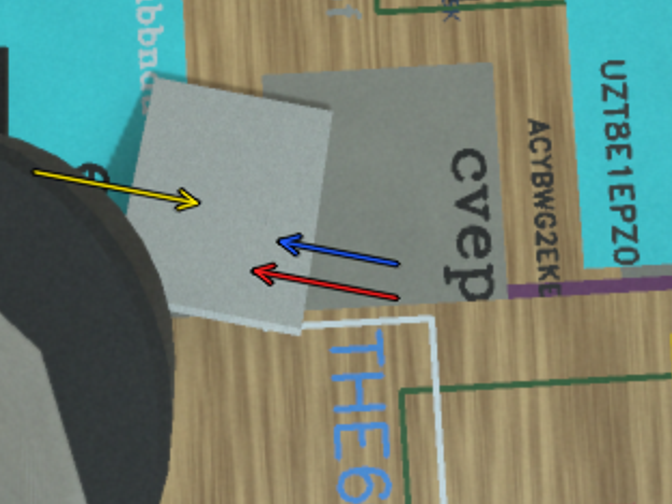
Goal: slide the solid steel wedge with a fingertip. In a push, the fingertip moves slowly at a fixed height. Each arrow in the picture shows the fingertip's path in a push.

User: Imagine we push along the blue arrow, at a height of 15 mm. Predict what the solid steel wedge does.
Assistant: It slides along with almost no turn.
